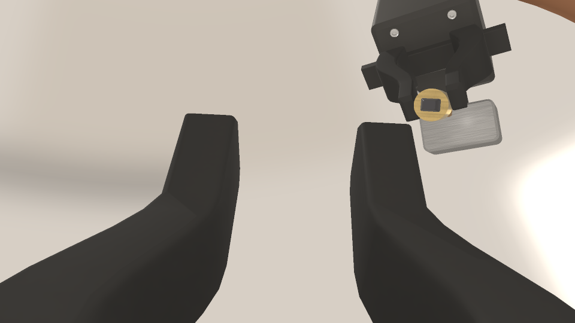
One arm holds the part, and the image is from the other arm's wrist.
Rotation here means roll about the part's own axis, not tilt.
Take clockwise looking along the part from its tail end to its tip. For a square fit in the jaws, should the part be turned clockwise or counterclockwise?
clockwise
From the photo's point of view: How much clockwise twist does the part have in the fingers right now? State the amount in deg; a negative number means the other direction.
18
